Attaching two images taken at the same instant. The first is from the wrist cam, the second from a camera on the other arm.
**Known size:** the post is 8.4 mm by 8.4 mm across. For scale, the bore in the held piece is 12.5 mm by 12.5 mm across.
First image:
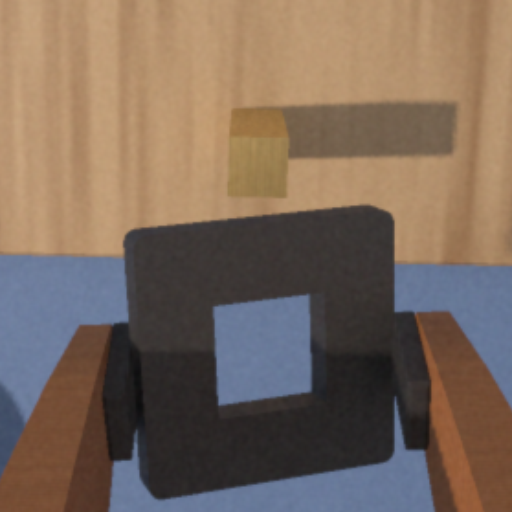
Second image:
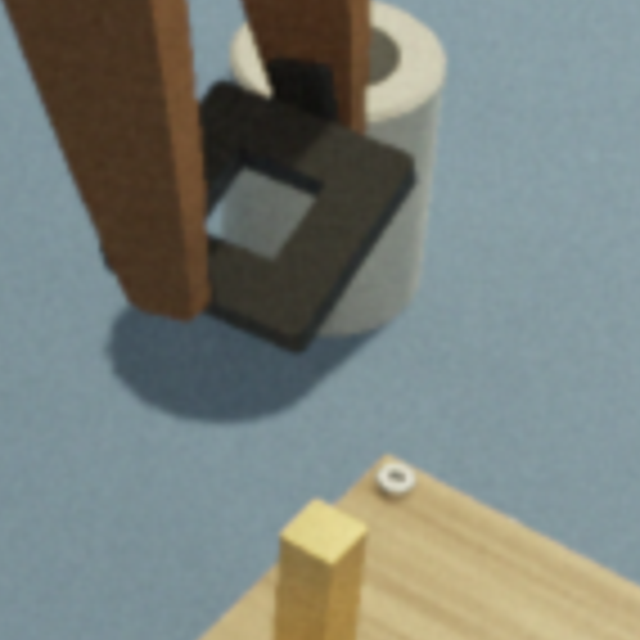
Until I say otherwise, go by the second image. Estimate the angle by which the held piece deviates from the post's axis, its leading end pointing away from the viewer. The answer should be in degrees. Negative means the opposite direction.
+17
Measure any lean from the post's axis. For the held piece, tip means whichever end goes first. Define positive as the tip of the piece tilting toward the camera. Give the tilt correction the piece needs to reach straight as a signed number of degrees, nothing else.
17
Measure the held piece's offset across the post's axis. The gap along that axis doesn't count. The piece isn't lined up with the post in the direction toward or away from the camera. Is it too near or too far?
Too far
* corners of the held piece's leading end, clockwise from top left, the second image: (222, 97), (421, 177), (302, 358), (100, 269)
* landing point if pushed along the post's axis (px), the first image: (254, 259)
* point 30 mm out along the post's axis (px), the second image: (339, 364)
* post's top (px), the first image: (258, 167)
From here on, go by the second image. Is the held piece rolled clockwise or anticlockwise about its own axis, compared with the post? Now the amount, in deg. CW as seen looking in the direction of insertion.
4° anticlockwise
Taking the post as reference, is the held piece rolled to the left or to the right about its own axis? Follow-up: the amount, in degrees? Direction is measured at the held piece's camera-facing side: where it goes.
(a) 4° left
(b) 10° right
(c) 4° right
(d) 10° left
c
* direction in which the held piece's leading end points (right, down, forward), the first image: [-0.32, -0.30, 0.90]
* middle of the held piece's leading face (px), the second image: (260, 223)
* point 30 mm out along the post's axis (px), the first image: (260, 203)
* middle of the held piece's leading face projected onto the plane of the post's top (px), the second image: (244, 486)
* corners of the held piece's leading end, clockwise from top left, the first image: (121, 229), (376, 202), (378, 448), (139, 487)
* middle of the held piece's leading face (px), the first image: (257, 345)
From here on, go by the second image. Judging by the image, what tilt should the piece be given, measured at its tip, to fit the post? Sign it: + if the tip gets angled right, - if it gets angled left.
-9°
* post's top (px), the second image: (324, 530)
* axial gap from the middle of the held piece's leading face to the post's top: 45.8 mm
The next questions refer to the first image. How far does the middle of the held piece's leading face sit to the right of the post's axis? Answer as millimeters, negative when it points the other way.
-0.3
